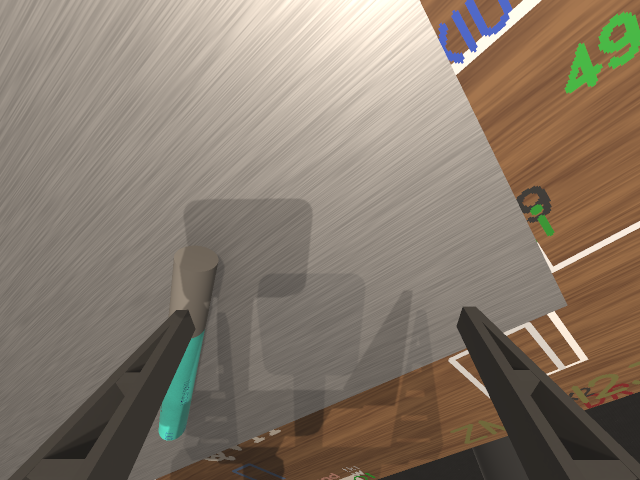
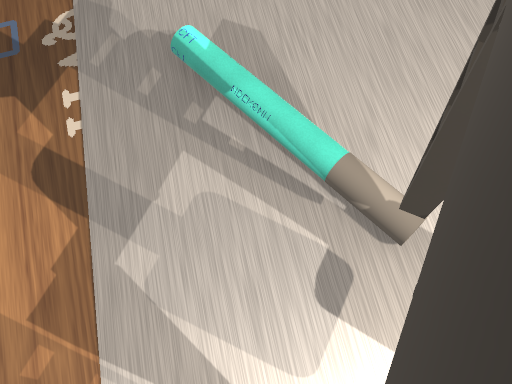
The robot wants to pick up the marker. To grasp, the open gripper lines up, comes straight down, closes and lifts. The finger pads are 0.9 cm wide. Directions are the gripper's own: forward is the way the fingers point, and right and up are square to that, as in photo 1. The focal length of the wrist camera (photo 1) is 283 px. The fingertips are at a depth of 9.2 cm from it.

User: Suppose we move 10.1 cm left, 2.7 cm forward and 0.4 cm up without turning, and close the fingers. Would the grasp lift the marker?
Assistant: No.

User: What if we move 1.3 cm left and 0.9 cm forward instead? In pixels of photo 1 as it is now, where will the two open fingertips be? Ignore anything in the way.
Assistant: (166, 300) and (411, 297)
